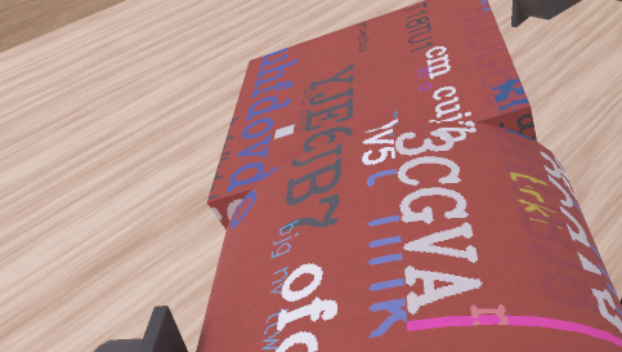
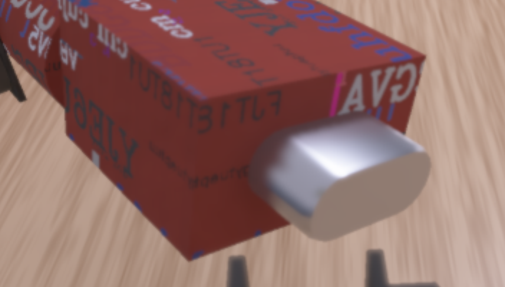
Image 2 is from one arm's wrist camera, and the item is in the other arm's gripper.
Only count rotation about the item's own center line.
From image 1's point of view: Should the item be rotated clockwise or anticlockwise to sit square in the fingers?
Clockwise
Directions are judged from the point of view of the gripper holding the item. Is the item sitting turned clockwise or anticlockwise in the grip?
Anticlockwise
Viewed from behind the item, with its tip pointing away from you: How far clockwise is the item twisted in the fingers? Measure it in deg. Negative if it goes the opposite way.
-16
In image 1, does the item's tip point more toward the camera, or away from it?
Away
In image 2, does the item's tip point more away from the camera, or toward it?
Toward
